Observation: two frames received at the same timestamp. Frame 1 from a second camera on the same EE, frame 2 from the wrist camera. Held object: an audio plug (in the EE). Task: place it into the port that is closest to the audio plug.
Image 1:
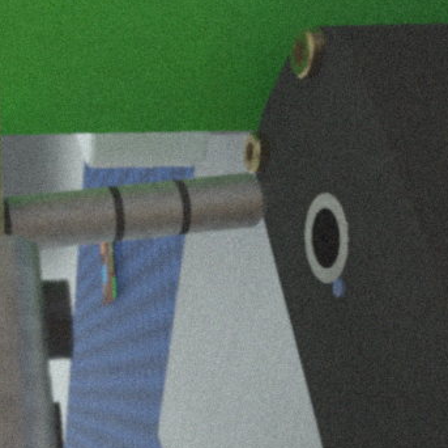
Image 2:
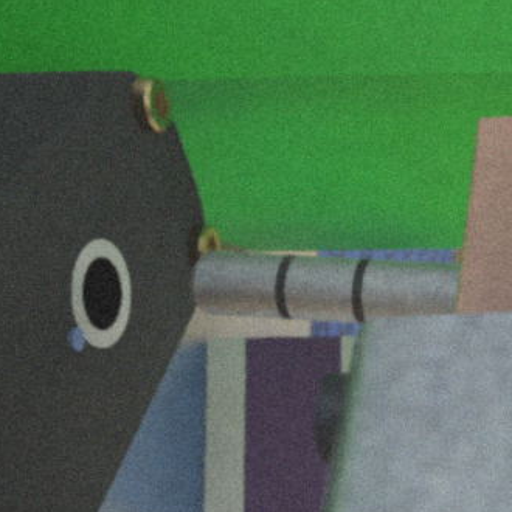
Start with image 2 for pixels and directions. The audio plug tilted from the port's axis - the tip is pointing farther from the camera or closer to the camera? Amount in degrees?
4 deg farther
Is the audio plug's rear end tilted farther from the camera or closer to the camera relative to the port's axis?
Closer
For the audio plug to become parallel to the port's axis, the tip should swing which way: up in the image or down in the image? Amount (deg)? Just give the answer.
4 deg down
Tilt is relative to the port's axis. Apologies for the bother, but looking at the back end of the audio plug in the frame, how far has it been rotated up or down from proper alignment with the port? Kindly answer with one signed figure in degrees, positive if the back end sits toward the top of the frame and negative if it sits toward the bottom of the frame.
-4°
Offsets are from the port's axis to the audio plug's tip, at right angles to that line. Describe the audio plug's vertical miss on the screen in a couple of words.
Too far up
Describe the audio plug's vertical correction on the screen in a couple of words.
Move it down
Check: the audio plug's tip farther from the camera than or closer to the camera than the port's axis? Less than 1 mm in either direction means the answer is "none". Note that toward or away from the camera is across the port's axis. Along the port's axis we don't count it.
Farther
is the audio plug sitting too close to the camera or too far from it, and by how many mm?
too far from the camera, 5 mm
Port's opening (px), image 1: [325, 238]
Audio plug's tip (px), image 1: [258, 198]
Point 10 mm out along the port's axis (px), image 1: [237, 239]
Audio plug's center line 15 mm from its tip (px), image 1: [130, 212]
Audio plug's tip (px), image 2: [201, 281]
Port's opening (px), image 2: [102, 293]
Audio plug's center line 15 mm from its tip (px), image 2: [347, 290]
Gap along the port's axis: 7 mm
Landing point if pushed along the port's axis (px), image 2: [126, 283]
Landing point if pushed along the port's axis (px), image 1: [323, 197]
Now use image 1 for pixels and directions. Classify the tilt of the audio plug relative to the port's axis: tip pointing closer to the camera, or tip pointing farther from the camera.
Farther
